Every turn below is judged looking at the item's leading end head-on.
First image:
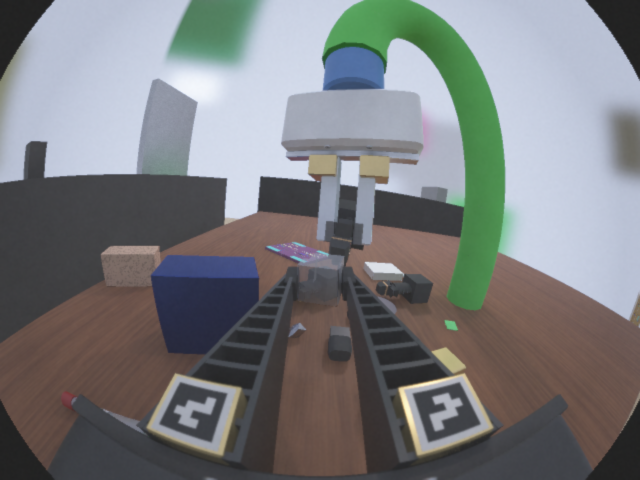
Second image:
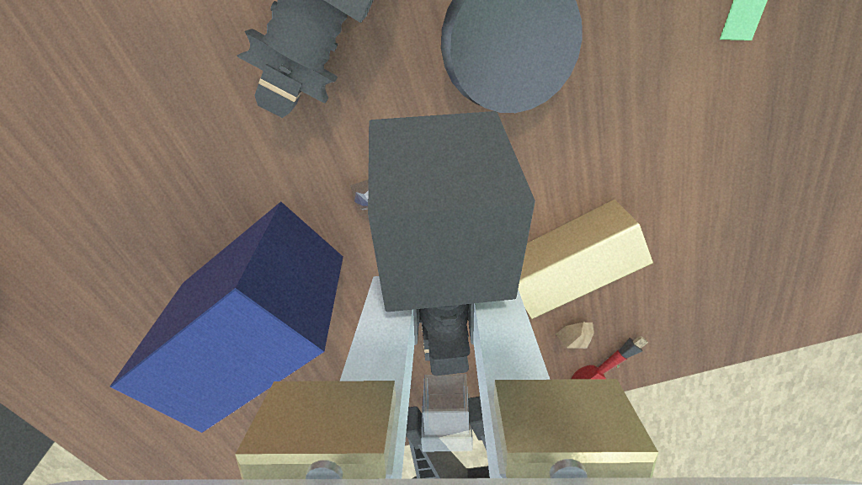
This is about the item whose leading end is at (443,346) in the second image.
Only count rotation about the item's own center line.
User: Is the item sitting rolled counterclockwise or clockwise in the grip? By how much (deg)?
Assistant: clockwise, 6.3°
